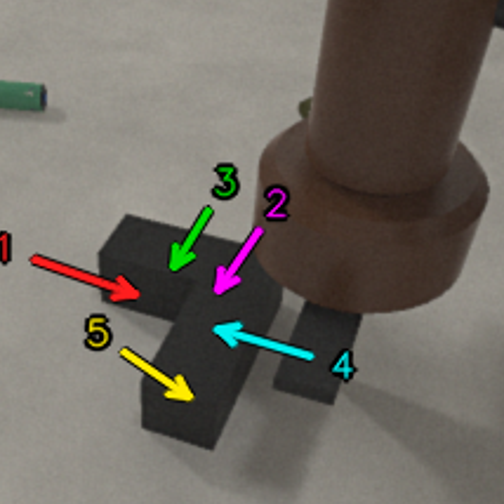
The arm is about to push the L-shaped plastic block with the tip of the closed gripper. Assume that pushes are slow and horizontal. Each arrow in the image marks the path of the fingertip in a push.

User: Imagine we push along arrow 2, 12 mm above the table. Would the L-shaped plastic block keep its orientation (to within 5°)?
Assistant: Yes.
